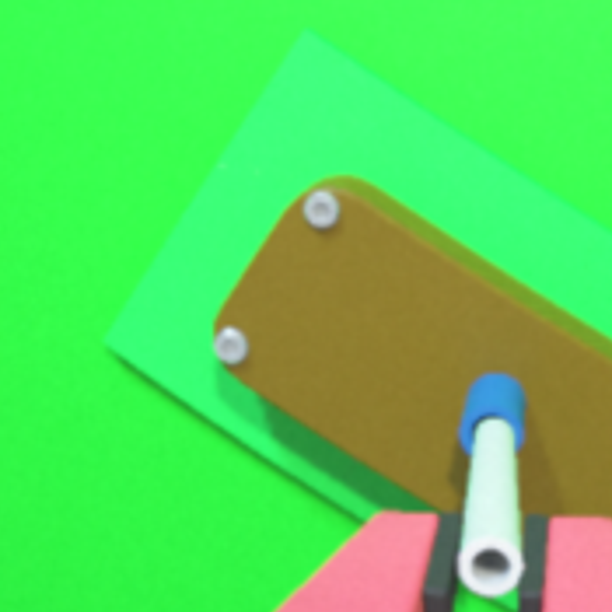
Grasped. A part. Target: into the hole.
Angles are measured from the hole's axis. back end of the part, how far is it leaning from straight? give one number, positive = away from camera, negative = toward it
-12.0°
